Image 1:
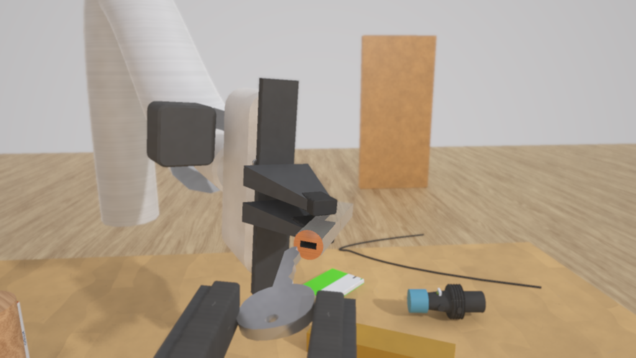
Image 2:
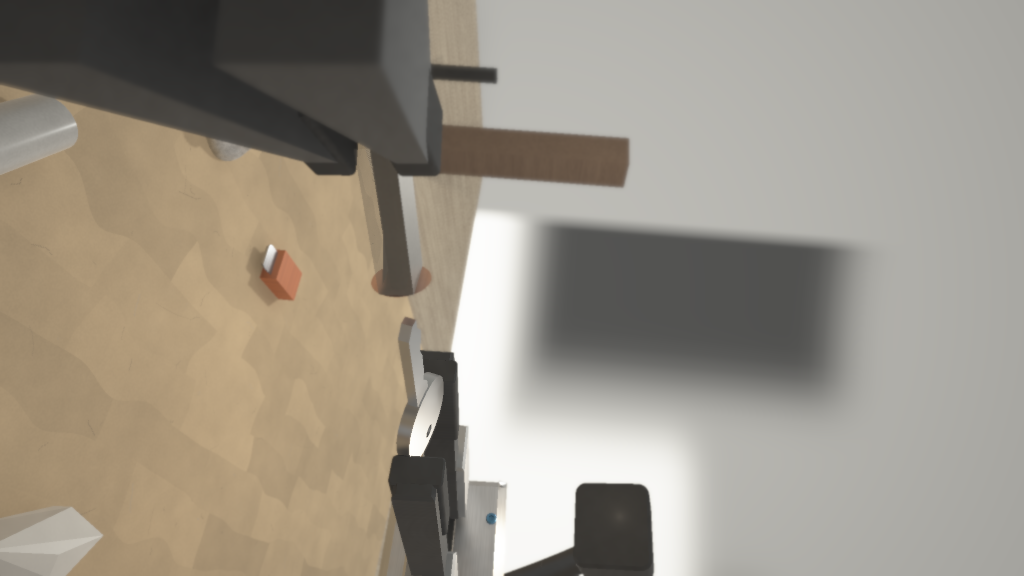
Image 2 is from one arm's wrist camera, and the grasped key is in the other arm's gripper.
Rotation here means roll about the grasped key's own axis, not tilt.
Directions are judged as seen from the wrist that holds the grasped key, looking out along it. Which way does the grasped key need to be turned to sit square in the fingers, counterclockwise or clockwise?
clockwise
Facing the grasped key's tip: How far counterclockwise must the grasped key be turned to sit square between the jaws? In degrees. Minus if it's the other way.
15.0
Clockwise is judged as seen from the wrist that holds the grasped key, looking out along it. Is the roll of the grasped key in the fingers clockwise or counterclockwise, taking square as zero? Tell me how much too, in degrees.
counterclockwise, 15.0 degrees
